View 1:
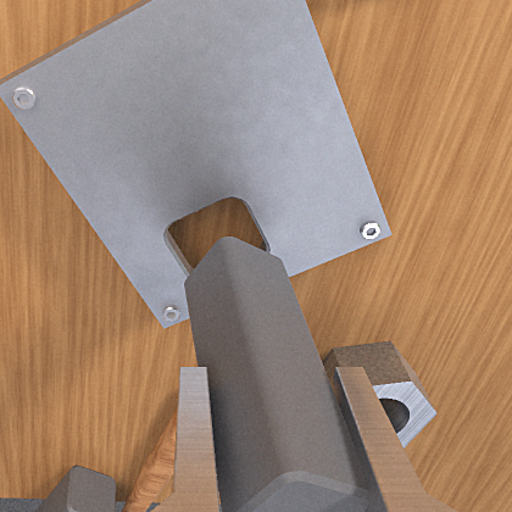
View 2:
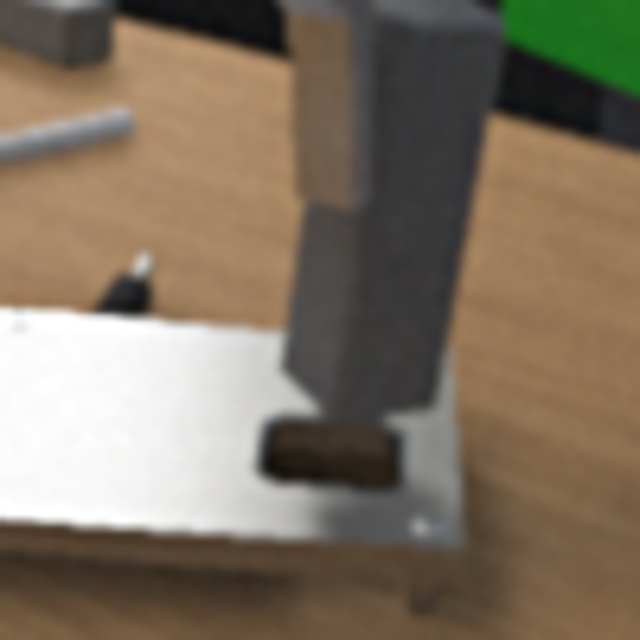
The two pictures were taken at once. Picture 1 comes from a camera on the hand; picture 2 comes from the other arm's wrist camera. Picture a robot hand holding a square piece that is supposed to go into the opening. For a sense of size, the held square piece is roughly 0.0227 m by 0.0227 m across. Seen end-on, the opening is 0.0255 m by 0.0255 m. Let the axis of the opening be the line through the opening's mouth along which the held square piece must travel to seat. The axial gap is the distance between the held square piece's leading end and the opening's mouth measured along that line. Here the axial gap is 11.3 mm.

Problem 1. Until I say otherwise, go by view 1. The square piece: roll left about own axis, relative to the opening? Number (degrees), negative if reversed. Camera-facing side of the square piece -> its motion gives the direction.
31
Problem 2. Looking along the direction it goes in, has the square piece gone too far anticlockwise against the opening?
Yes
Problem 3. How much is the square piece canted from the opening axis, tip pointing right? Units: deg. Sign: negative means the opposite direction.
-2
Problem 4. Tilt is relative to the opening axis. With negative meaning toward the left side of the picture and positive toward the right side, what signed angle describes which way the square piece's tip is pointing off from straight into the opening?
-2°
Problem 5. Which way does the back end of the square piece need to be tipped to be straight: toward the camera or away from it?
The back end needs to be tipped toward the camera.
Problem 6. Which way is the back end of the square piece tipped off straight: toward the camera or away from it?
The back end is tipped away from the camera.
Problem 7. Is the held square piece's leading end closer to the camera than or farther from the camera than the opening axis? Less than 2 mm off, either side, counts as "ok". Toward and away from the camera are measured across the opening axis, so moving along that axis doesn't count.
farther
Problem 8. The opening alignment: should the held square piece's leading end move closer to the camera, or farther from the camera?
closer
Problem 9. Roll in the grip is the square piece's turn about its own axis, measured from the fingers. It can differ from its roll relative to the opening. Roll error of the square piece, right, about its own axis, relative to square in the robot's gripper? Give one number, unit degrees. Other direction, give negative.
31
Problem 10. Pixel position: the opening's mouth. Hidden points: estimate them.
x=217, y=244
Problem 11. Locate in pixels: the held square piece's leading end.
x=232, y=272
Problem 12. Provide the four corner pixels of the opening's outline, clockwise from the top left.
x=160, y=230, x=239, y=194, x=272, y=257, x=197, y=289
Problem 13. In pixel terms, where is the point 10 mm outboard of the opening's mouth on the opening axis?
x=221, y=263
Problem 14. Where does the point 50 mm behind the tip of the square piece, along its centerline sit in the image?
x=274, y=422
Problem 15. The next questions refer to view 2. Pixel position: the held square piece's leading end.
x=356, y=391
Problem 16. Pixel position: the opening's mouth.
x=333, y=450
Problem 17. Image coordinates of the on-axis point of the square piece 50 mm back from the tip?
x=401, y=122
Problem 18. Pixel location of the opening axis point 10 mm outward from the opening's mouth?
x=336, y=401
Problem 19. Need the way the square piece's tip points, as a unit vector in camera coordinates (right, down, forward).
[-0.14, 0.91, 0.39]
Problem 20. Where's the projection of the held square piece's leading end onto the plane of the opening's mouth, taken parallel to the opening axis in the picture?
x=352, y=447
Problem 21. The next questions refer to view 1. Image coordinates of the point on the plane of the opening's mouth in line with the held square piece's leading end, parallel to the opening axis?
x=227, y=249
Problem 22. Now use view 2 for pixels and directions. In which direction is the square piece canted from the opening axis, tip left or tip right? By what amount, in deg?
left, 5°
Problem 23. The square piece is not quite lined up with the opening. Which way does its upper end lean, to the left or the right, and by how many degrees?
To the right, 5°
